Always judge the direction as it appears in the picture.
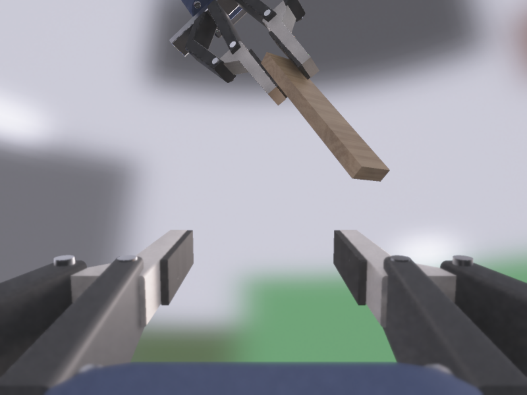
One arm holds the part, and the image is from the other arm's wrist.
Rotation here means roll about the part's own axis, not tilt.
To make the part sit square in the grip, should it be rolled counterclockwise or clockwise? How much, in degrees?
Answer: clockwise, 27°

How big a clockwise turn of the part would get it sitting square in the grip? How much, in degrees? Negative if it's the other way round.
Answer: 27
